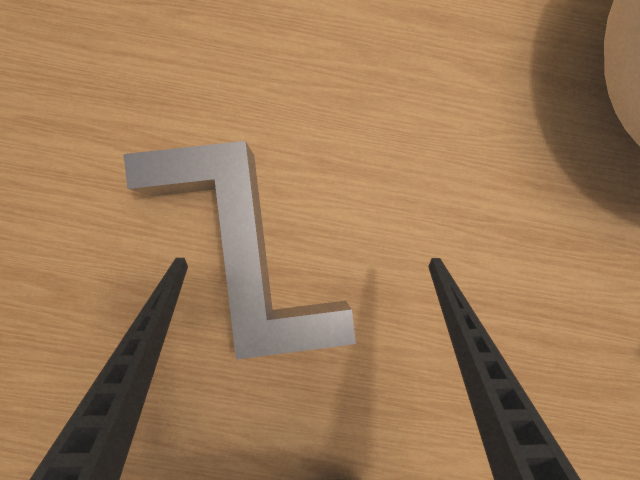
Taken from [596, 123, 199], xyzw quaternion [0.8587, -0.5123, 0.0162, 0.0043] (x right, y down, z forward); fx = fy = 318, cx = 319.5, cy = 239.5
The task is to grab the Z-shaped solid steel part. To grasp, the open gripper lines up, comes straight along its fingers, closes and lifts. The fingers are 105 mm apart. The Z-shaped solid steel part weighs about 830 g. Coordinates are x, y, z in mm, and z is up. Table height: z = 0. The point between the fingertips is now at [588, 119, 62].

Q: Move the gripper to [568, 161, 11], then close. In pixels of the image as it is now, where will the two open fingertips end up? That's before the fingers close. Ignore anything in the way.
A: [138, 254] and [319, 254]

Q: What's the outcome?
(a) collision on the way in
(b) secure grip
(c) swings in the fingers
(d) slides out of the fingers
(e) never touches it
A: b
